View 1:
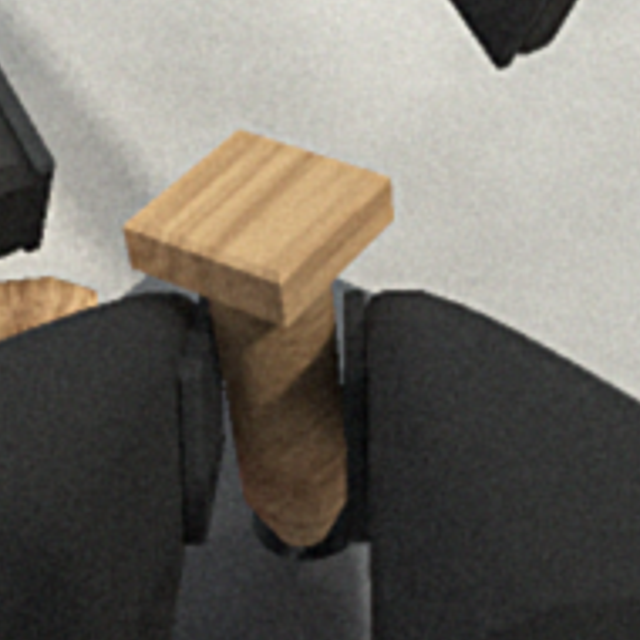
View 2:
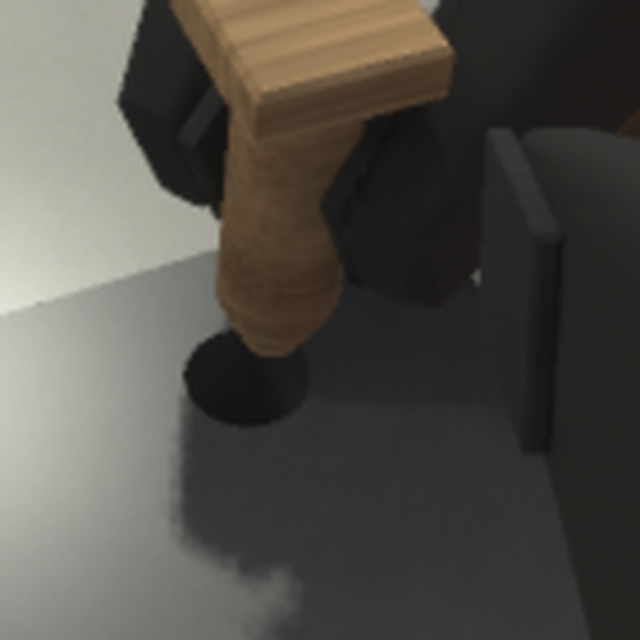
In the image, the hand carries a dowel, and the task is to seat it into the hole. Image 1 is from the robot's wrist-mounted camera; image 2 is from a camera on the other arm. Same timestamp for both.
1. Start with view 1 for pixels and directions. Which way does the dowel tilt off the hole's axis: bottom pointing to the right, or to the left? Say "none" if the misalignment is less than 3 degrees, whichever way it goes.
right
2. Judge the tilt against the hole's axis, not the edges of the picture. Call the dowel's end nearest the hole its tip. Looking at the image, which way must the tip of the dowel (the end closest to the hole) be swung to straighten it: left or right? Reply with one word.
left
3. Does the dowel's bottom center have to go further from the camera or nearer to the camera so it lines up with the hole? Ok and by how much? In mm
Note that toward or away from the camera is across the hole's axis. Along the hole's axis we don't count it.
further, 2.8 mm
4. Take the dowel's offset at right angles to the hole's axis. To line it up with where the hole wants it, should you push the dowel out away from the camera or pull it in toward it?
Push out
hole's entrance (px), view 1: [307, 518]
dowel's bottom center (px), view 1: [303, 527]
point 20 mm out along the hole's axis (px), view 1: [301, 335]
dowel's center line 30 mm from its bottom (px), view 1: [261, 229]
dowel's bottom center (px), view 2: [271, 335]
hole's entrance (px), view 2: [247, 376]
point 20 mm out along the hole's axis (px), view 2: [251, 181]
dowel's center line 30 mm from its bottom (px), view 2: [308, 35]
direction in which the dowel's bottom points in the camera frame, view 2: [-0.05, 0.67, 0.74]
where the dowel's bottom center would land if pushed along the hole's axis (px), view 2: [270, 352]
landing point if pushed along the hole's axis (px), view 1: [304, 543]
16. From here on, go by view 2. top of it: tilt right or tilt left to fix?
left
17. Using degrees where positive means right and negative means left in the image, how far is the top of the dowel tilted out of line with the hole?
3°
